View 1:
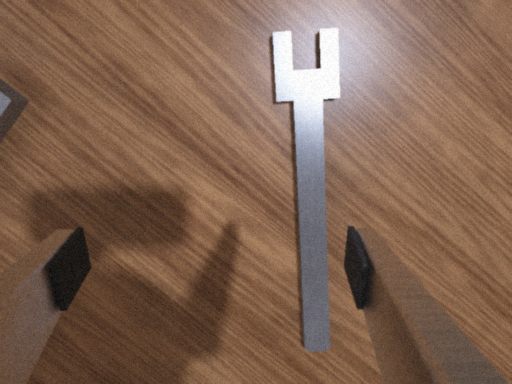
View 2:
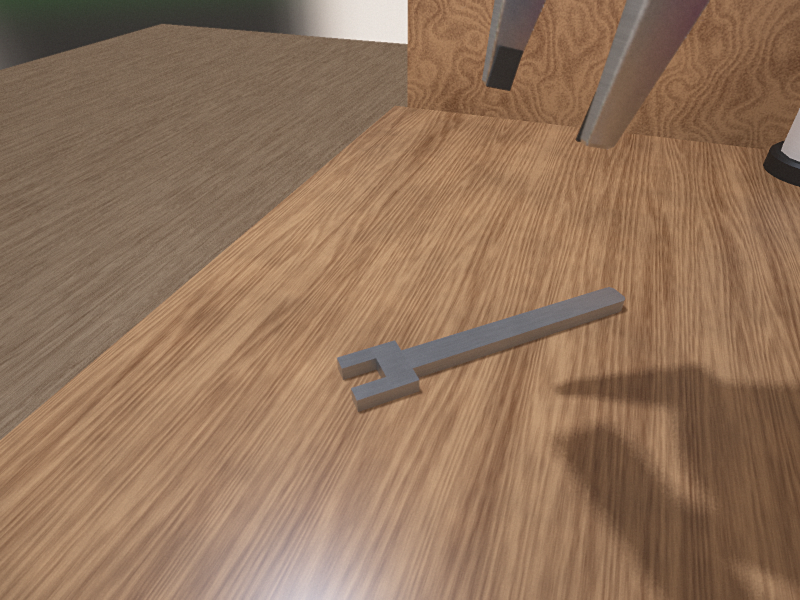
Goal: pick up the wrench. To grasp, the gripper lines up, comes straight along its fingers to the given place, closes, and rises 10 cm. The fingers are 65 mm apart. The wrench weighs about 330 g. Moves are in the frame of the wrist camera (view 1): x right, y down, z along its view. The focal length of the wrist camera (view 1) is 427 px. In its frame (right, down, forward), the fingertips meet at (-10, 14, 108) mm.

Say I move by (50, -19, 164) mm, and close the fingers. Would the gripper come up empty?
No

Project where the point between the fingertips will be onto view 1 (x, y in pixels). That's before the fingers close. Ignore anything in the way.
(318, 184)

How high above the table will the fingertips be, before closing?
7 mm
